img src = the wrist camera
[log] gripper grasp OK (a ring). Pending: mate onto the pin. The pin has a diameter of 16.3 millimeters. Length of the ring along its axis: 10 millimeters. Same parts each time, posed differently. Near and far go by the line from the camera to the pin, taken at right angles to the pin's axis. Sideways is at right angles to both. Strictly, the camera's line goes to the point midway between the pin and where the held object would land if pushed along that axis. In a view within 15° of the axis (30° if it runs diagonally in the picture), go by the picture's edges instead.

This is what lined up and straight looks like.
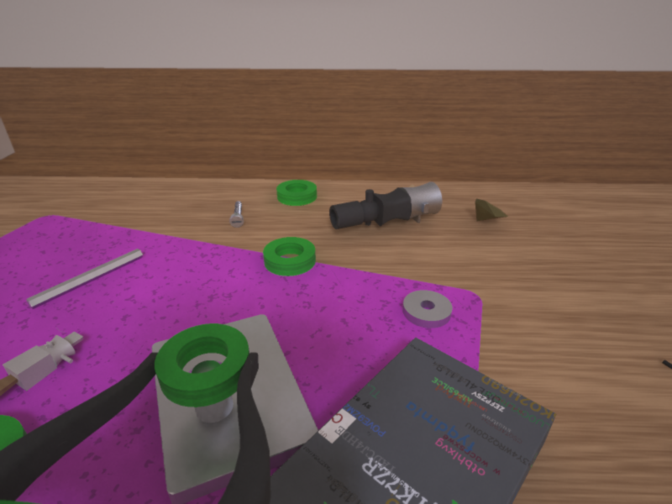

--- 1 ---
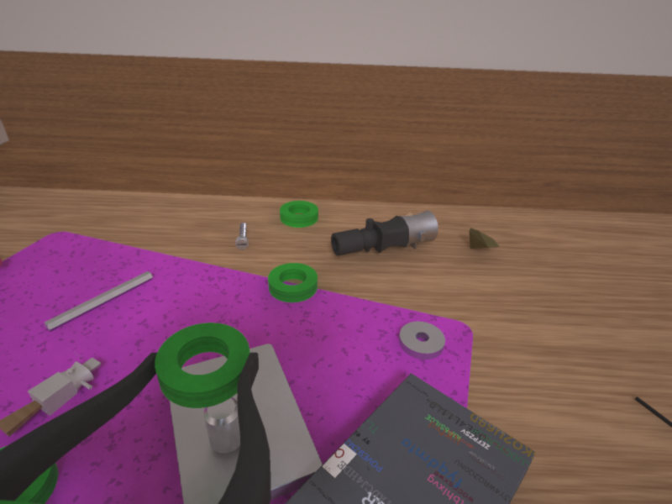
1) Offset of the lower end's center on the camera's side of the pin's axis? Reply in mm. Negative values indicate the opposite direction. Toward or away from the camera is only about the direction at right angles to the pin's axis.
2
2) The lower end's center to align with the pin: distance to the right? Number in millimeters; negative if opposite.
4
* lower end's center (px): (205, 370)
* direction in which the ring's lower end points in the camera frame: [-0.07, 0.82, 0.57]
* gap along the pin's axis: 28 mm

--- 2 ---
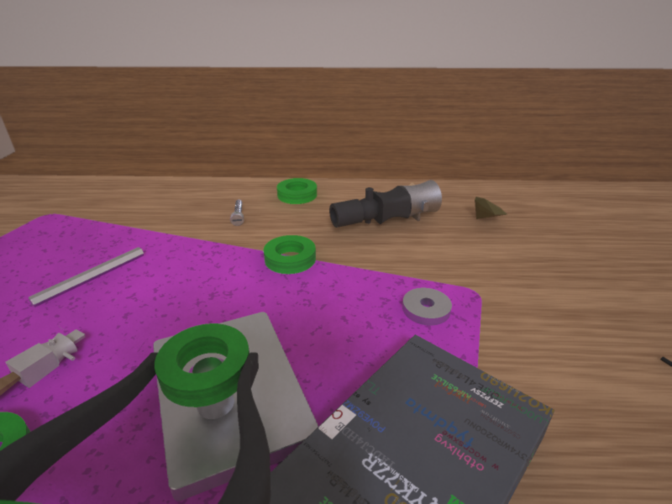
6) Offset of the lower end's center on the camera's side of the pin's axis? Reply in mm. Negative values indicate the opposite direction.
2
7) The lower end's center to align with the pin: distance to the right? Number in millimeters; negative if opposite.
1
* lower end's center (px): (206, 370)
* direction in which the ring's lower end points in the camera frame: [0.00, 0.85, 0.53]
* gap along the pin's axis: 0 mm

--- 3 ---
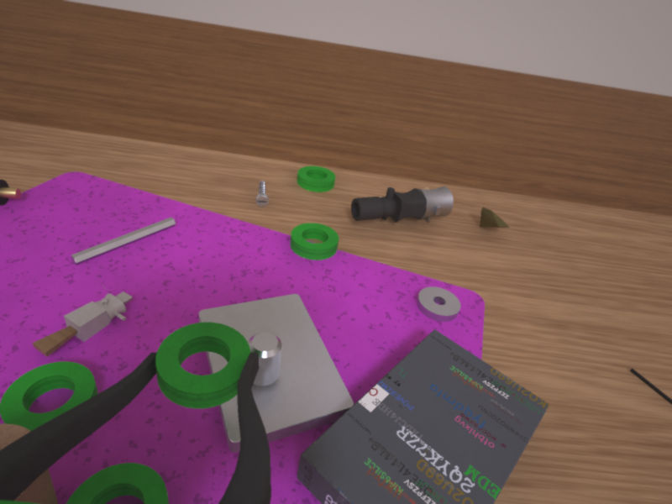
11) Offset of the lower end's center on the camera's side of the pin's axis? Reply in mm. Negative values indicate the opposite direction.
22
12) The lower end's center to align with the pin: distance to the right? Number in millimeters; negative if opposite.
26
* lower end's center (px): (204, 370)
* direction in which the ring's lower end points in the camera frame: [-0.18, 0.80, 0.57]
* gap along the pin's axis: 8 mm

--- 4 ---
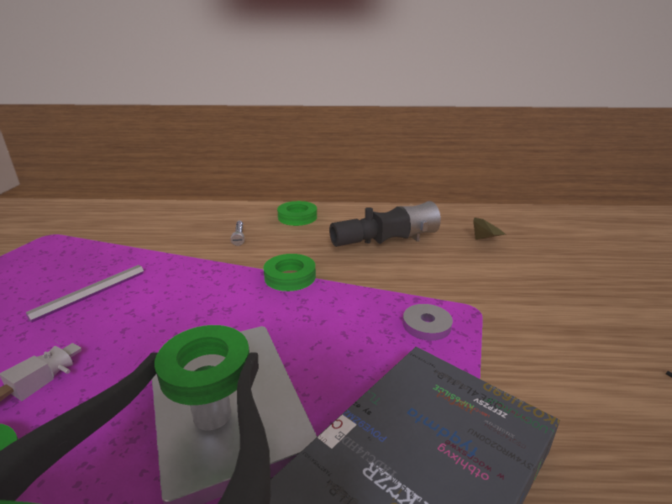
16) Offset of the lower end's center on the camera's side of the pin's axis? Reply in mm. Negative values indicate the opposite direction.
-2
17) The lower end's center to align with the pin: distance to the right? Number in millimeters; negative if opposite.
-1
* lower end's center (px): (206, 371)
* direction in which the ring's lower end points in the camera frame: [0.00, 0.88, 0.48]
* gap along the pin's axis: 1 mm

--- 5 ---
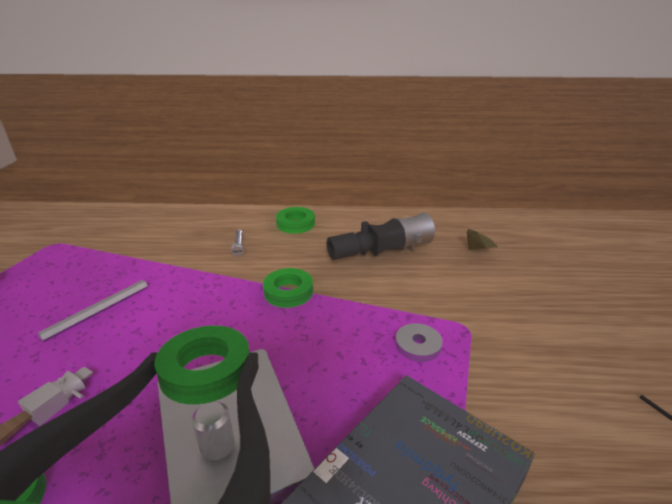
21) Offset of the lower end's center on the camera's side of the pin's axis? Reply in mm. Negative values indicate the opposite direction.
1
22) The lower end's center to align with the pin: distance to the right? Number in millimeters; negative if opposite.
-2
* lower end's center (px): (206, 371)
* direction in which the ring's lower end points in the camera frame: [0.00, 0.89, 0.46]
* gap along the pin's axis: 27 mm

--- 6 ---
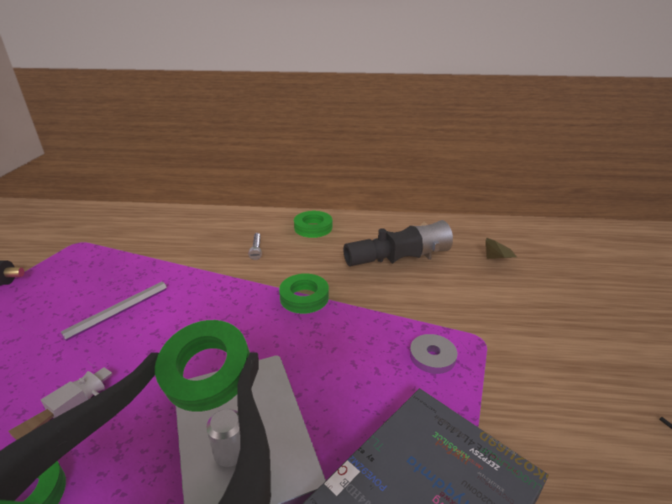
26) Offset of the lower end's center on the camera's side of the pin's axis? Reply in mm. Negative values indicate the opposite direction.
-2
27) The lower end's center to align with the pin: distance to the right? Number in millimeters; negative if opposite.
2
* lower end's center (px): (207, 369)
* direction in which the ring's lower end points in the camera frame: [0.05, 0.70, 0.71]
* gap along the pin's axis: 32 mm

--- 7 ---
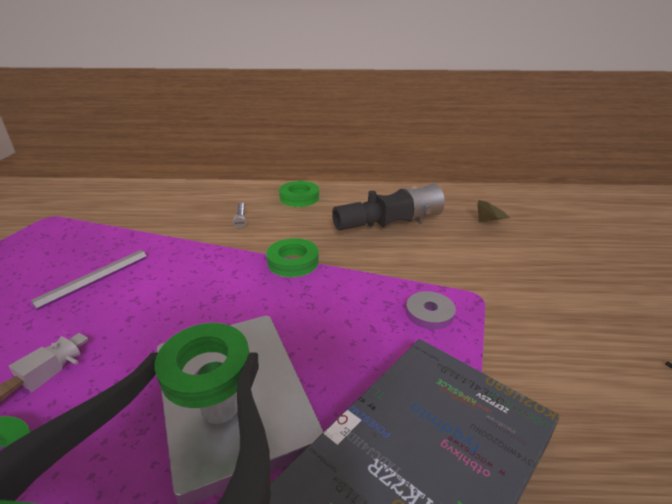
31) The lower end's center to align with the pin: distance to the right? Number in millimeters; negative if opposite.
2
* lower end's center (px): (206, 370)
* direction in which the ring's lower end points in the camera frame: [0.00, 0.82, 0.57]
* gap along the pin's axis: 1 mm
